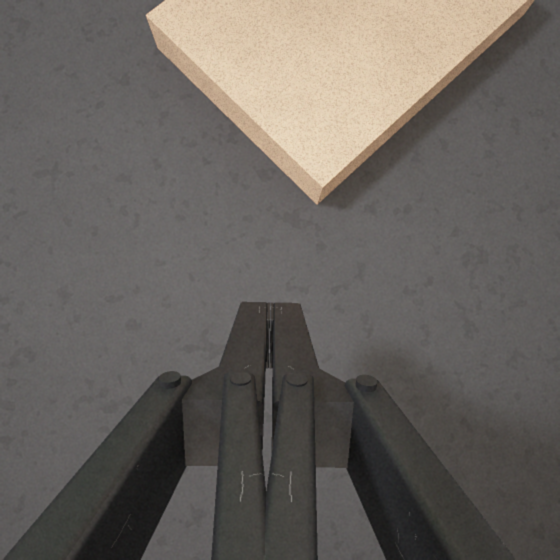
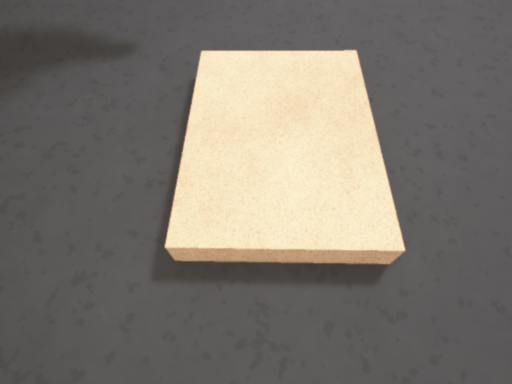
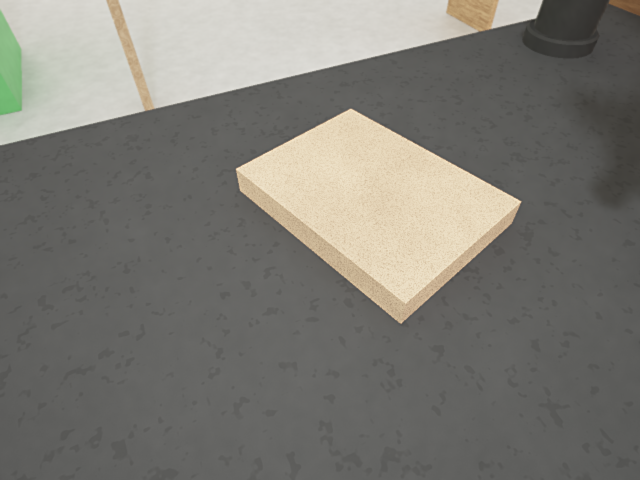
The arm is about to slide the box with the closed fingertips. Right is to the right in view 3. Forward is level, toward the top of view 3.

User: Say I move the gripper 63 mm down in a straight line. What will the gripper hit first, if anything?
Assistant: Nothing
